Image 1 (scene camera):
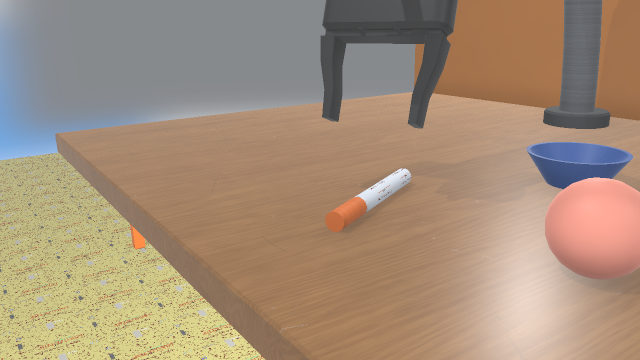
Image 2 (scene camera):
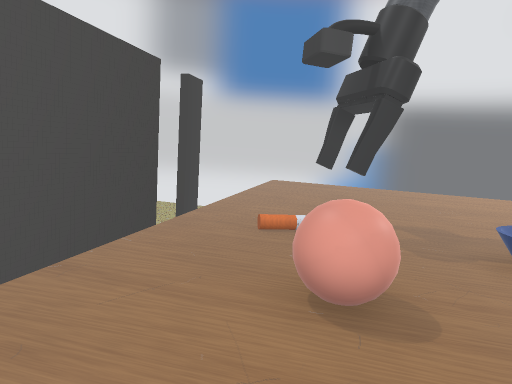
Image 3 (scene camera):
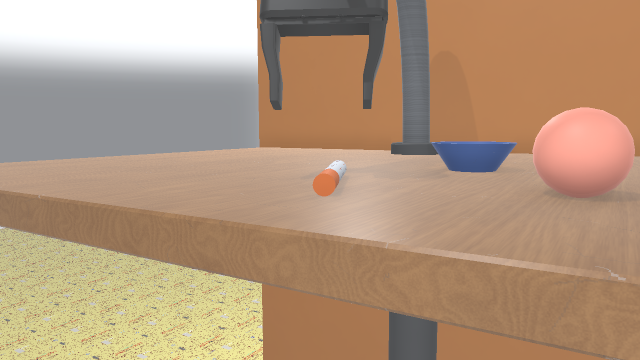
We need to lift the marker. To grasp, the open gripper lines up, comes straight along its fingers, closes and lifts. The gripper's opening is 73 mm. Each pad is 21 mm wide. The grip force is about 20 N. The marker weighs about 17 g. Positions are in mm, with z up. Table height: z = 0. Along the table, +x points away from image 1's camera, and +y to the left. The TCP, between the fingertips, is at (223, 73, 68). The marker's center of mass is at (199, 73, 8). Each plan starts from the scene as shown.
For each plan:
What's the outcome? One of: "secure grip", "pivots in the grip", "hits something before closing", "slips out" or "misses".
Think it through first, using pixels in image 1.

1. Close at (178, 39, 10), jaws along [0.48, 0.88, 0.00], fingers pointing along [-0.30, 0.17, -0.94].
Open fingertips: (376, 195) and (461, 208)
Their height above the table: 10 mm
Way in: a finger hits the marker at (378, 185).
Answer: hits something before closing

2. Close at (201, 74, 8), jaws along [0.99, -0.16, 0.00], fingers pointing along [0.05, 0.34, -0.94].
Open fingertips: (368, 209) and (374, 183)
Their height above the table: 8 mm
Way in: a finger hits the marker at (389, 176).
Answer: hits something before closing

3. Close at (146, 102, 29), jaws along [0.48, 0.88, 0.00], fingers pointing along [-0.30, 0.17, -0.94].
Open fingertips: (300, 186) and (387, 199)
Their height above the table: 29 mm
Way in: clear.
Between the pads: nothing. They close 9 mm short of it.
Answer: misses
